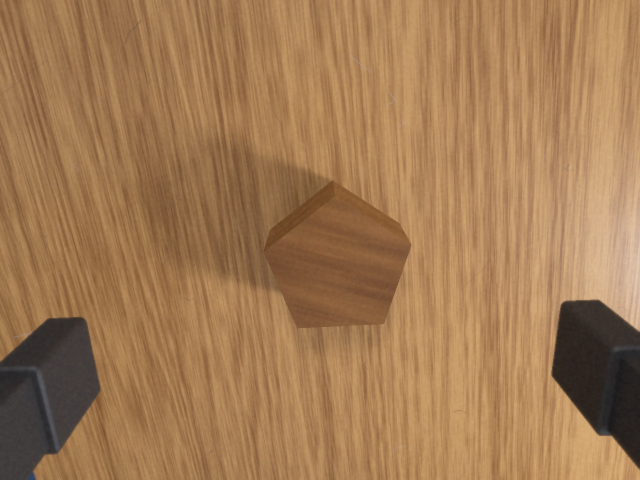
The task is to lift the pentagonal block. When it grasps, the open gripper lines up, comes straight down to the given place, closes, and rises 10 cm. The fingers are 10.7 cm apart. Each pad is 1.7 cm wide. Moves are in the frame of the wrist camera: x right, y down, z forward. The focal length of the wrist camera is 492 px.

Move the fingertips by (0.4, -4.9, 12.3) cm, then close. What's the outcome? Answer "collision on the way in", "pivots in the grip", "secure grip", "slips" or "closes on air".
slips
